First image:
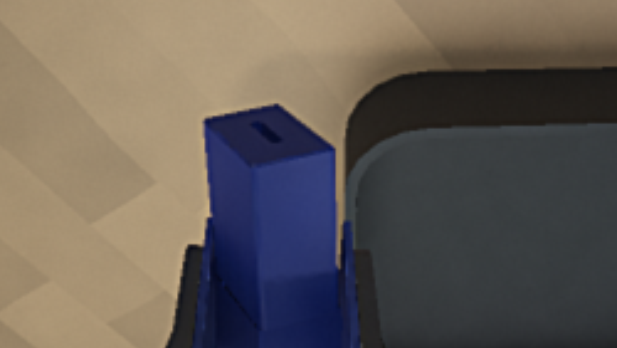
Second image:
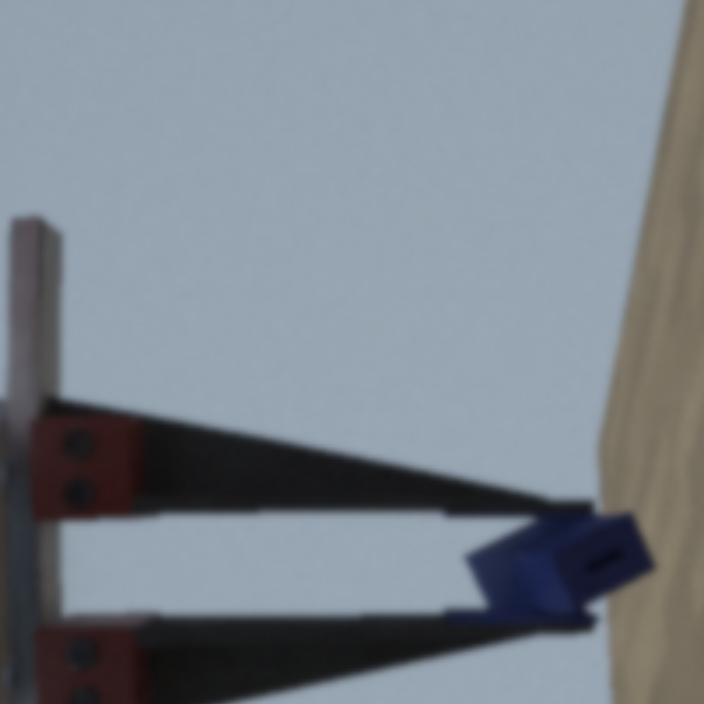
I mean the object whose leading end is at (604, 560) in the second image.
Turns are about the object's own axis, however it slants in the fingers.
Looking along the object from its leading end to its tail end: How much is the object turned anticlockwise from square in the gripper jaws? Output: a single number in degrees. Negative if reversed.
25.0
